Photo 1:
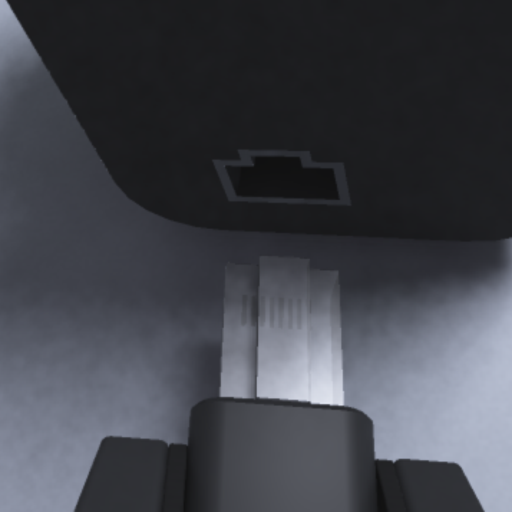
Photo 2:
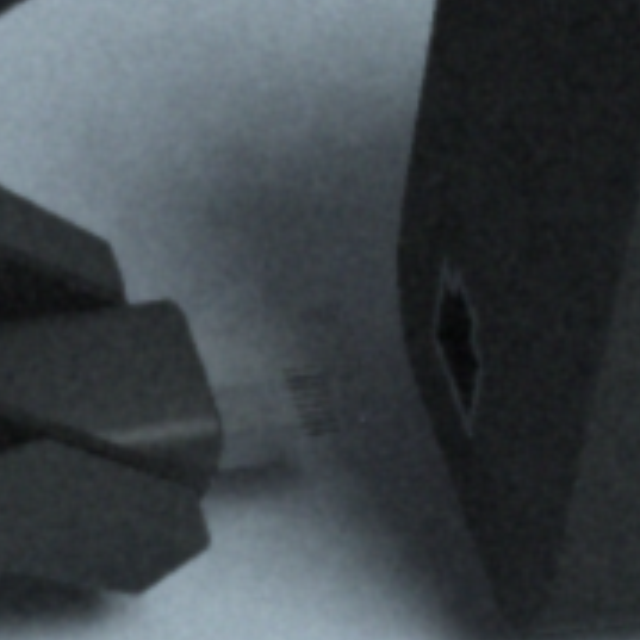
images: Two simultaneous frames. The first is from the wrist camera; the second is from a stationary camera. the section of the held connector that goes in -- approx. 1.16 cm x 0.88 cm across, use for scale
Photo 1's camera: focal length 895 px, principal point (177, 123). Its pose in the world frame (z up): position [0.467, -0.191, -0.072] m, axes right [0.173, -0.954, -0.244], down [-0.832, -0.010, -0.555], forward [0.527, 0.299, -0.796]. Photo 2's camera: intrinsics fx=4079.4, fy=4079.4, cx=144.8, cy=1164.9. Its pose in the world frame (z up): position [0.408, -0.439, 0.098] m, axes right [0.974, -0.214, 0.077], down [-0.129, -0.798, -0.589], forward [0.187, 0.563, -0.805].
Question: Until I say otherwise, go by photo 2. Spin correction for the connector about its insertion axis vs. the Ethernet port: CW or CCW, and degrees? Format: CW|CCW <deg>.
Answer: CCW 13.9

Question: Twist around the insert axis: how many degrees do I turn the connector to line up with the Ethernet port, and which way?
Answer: 13.9°, counterclockwise

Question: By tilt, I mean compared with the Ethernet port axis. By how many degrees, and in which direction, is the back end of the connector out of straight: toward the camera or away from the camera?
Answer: 6.1°, toward the camera

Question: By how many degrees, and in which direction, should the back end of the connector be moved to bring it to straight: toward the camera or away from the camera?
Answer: 6.1°, away from the camera

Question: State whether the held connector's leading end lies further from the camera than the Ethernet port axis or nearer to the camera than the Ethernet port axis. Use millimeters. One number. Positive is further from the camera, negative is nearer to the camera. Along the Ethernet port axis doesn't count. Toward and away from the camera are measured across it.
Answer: 0.5

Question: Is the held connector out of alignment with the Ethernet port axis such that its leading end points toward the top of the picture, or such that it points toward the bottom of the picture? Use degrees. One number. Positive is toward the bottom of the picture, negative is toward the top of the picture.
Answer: -2.8

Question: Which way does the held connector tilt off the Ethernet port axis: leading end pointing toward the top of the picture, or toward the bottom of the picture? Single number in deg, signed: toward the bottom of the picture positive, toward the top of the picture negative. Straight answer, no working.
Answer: -2.8

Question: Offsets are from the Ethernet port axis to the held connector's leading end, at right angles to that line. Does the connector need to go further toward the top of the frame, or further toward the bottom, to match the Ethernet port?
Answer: Further toward the top

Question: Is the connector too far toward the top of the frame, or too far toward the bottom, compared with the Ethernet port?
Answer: Too far toward the bottom
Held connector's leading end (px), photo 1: (279, 279)
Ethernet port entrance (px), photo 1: (282, 182)
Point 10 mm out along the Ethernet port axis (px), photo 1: (272, 264)
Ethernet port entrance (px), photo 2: (457, 348)
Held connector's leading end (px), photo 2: (342, 376)
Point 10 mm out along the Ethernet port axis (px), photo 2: (353, 358)
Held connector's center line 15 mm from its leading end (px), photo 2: (189, 399)
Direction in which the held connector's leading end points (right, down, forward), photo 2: [0.94, -0.19, 0.28]
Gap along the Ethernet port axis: 11.0 mm
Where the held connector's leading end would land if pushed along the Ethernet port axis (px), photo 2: (457, 365)
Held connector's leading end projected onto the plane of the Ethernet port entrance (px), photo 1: (290, 189)

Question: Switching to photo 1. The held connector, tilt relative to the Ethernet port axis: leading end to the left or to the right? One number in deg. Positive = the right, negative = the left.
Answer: -5.8

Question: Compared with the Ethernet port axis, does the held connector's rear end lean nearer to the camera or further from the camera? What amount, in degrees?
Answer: Nearer, 3.5 deg

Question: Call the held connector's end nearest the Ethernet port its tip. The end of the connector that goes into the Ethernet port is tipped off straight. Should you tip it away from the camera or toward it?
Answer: toward
